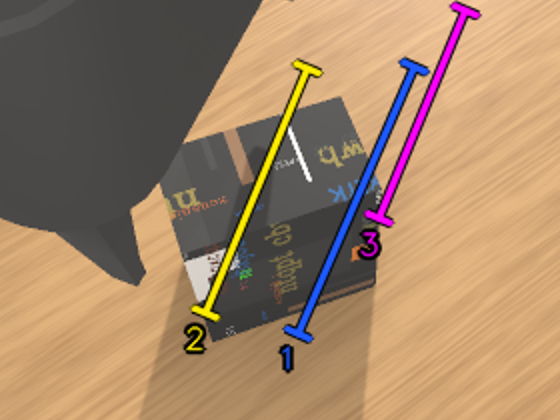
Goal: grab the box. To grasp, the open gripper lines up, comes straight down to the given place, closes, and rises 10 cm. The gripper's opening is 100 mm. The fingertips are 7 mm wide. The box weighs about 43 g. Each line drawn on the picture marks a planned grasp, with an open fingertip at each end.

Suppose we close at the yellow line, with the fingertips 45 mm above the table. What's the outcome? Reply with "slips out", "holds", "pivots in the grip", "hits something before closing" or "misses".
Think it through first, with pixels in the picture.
Open fingertips: (205, 313) and (307, 68)
Way in: clear.
The fingers overlap it by 29 mm from their tips.
Width at the pads: 41 mm
Once gripped, the pads press on it about 20° from head-on.
Weight: about 43 g
Center of mass: (273, 225), 10 mm horizontally from the middle of where it's gripped
The pads can hold that.
Answer: holds
